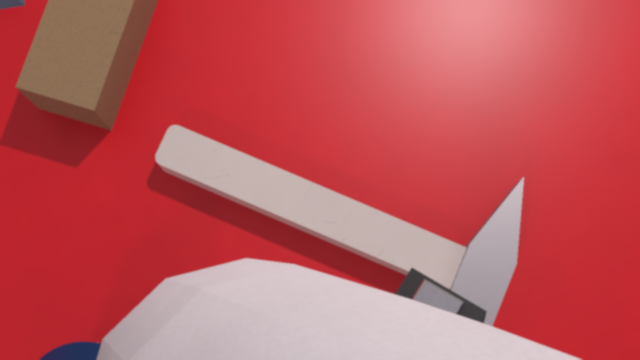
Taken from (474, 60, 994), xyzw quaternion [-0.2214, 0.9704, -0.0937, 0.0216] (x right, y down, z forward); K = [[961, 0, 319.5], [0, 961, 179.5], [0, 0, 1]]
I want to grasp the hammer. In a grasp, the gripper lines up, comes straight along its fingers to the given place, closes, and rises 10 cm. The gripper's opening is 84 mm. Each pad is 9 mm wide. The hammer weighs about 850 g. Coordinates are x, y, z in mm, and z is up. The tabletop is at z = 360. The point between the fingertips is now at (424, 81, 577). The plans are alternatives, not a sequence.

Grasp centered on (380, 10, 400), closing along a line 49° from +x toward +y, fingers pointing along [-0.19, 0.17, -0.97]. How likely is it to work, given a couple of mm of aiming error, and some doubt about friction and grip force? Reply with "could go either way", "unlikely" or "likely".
unlikely

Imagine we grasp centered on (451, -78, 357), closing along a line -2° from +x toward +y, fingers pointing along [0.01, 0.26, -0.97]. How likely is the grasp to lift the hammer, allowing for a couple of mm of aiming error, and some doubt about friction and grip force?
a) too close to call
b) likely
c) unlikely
c
